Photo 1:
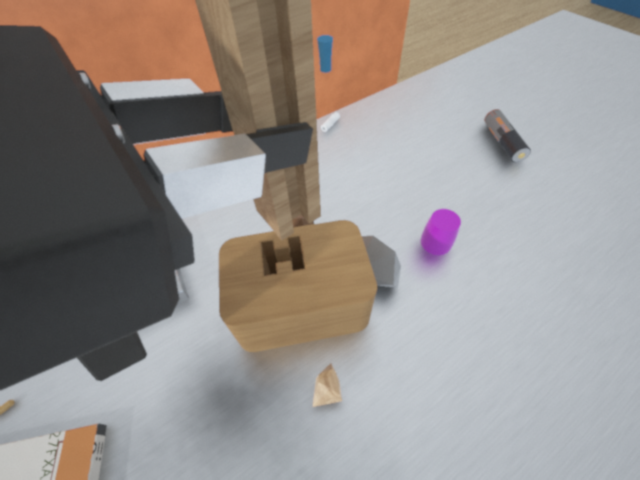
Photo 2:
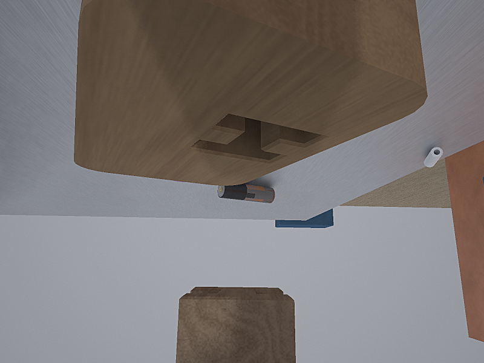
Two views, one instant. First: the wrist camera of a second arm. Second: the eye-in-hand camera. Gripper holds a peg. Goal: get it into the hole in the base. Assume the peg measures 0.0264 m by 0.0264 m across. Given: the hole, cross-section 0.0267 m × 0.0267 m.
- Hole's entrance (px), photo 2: (253, 143)
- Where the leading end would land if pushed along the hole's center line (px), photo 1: (295, 252)
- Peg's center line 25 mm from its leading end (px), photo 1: (283, 182)
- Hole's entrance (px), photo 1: (282, 254)
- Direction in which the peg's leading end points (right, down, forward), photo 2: [0.01, -0.97, 0.23]
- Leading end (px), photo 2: (237, 291)
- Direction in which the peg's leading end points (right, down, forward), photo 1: [0.03, 0.58, 0.82]
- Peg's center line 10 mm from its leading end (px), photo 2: (236, 331)
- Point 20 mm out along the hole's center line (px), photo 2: (253, 216)
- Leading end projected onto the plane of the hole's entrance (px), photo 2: (239, 152)

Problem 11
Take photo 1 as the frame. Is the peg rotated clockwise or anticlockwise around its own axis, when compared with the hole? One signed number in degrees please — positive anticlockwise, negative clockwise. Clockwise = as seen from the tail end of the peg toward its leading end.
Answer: 26

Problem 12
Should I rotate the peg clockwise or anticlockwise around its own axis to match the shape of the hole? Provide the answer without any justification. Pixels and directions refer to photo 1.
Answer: Clockwise
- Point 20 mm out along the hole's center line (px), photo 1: (278, 236)

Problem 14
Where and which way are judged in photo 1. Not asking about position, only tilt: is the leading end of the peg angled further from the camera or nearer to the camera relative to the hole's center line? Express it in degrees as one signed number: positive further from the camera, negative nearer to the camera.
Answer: 0

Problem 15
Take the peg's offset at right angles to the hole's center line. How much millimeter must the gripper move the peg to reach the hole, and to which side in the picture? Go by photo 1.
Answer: 8.5 mm to the left

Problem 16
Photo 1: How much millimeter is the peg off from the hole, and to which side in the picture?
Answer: 8.5 mm to the right
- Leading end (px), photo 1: (288, 214)
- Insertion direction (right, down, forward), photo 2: [0.01, -0.97, 0.23]

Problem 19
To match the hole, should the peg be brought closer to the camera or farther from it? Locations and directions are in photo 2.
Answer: Closer
